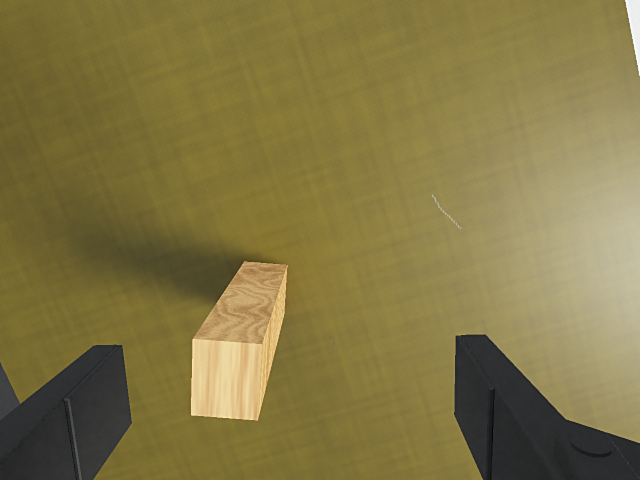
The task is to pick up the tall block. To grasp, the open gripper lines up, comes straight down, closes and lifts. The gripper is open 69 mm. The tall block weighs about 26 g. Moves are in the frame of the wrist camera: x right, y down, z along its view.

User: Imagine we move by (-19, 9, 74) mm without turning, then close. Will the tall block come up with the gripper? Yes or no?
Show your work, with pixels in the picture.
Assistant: Open fingertips: (153, 349) and (346, 343)
Their height above the table: 57 mm
Way in: clear.
The fingers overlap it by 33 mm from their tips.
Width at the pads: 20 mm
Once gripped, the pads press on it head-on.
Weight: about 26 g
Center of mass: (249, 323), 6 mm horizontally from the middle of where it's gripped
The pads can hold that.
Answer: Yes
